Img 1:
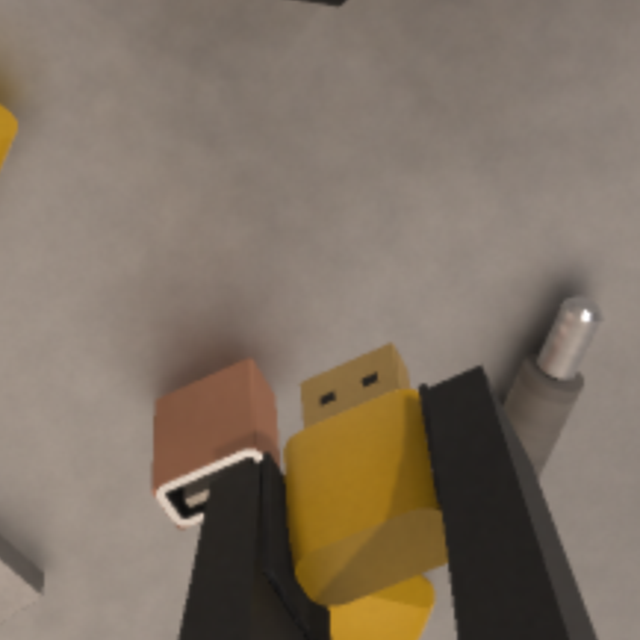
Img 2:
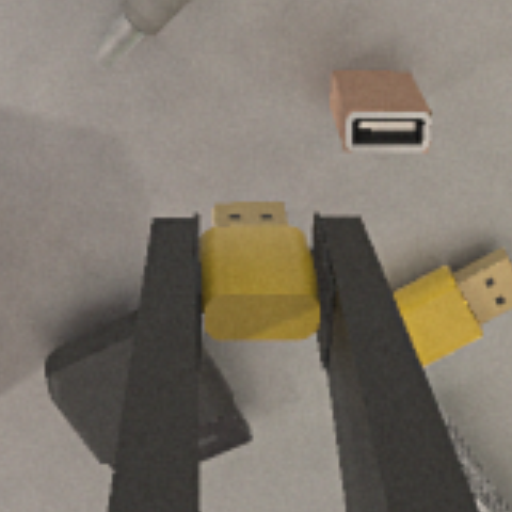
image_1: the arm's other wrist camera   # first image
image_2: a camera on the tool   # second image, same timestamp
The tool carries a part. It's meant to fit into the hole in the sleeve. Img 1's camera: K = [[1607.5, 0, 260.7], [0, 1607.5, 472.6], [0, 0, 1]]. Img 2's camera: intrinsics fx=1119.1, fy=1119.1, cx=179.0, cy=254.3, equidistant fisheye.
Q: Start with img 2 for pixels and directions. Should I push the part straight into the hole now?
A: Not yet. Shift the part 27 mm right and 5 mm closer to the camera. Then slide it straight in.
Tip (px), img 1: [353, 375]
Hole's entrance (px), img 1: [216, 488]
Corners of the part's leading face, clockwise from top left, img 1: [298, 381], [392, 340], [408, 369], [315, 409]
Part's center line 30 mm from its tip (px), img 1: [375, 540]
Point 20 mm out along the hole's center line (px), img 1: [218, 591]
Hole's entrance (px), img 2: [388, 131]
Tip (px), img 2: [248, 213]
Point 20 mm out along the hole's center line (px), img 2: [409, 182]
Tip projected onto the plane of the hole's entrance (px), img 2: [246, 194]
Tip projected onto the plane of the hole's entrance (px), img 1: [348, 341]
